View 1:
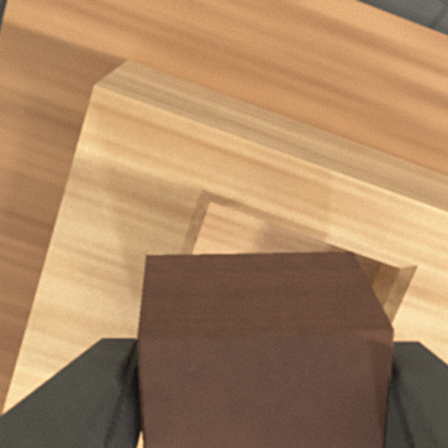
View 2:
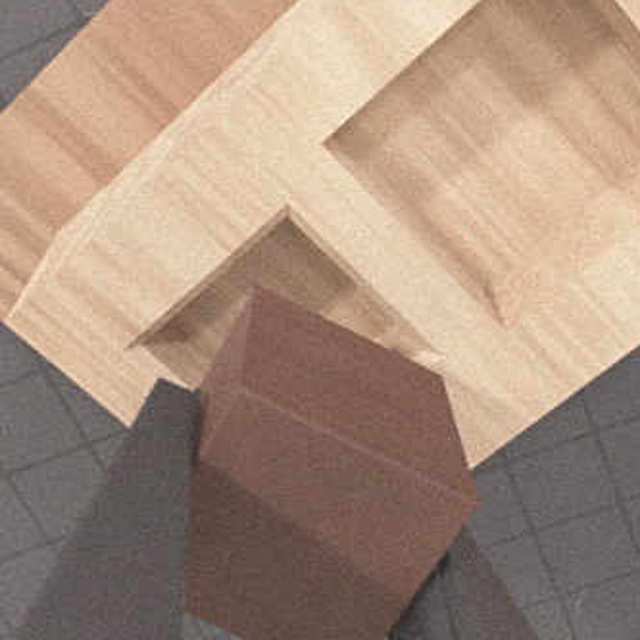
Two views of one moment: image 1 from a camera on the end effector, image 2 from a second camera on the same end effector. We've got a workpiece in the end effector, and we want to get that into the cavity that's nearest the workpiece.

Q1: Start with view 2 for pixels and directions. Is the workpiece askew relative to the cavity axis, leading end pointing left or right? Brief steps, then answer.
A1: Leading end at (301,410)
20 mm back along its center line: (298,494)
If it were straight, that would be at (308,502)
The difference has a component of 9.0 px left
At about 7.83 px/mm, that's 9.0 / 7.83 = 1.1 mm
Its tail end leans asin(1.1 / 20) = 3° that way, so its leading end points right
Answer: Right
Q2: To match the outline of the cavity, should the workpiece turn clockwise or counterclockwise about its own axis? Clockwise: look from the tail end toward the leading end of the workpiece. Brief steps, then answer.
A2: Across its leading end, its midline runs from (212,367) to (388,452)
Matched to the cavity, that would run from (232,343) to (367,474)
So it's rolled about 19° counterclockwise
Answer: Clockwise
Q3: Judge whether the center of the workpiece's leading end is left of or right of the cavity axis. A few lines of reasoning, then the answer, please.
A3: Leading end at (301,410), cavity at (283,353)
Gap along the axis ≈ 11.1 mm
Pushed straight in, it lands at (298,369)
Its miss has a component of 14.0 px right
Scale that way ≈ 6.15 px/mm
Offset = 14.0 / 6.15 = 2.3 mm
Answer: Right
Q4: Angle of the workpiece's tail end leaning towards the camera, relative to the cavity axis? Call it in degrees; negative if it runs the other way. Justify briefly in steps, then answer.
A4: Leading end at (301,410)
20 mm back along its center line: (298,494)
If it were straight, that would be at (308,502)
The difference has a component of 8.4 px closer to the camera
At about 6.41 px/mm, that's 8.4 / 6.41 = 1.3 mm
Its tail end leans asin(1.3 / 20) = 4° that way, so its leading end points farther from the camera
Answer: 4
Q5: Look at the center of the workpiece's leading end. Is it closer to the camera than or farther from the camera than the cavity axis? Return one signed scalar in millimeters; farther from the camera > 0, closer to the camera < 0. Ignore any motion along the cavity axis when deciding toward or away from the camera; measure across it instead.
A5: 3.2
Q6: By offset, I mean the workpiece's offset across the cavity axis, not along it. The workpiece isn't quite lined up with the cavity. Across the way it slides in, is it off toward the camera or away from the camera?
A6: away
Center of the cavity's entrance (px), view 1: (271,328)
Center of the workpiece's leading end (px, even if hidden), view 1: (249,346)
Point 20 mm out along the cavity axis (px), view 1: (272,380)
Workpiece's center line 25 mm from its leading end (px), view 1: (262,427)
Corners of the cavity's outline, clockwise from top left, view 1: (209,204), (402,272), (327,440), (148,382)
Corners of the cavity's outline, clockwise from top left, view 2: (139,351), (287,220), (426,356), (279,472)
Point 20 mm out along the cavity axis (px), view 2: (286,429)
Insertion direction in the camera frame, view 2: [0.00, -0.33, 0.94]
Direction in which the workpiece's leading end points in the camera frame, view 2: [0.06, -0.27, 0.96]
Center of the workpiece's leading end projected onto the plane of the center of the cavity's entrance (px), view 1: (250,319)
